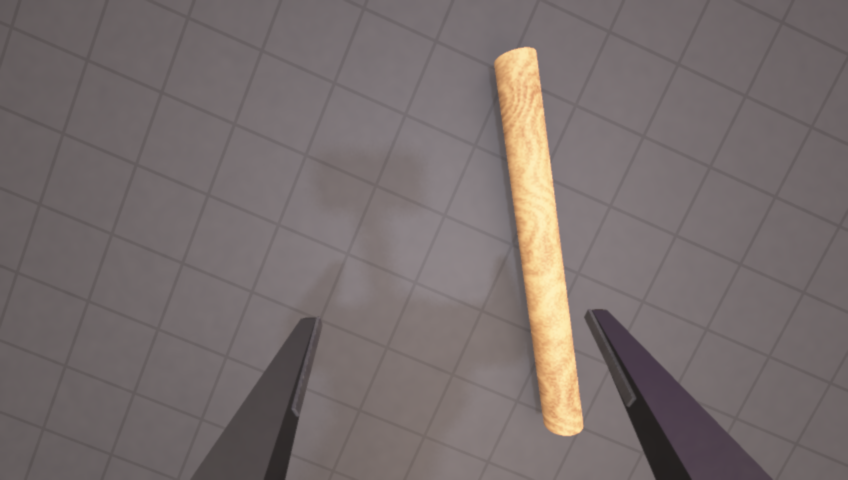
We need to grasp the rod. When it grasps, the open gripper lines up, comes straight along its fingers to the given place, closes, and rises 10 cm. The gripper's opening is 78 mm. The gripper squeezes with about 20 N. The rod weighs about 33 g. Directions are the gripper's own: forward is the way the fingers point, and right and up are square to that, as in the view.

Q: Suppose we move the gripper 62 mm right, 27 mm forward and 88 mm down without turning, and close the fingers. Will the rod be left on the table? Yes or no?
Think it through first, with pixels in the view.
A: Open fingertips: (484, 374) and (631, 369)
Their height above the table: 5 mm
Way in: clear.
The fingers overlap it by 18 mm from their tips.
Width at the pads: 19 mm
Once gripped, the pads press on it about 10° from head-on.
Weight: about 33 g
Center of mass: (540, 249)
The pads can hold that.
Answer: No
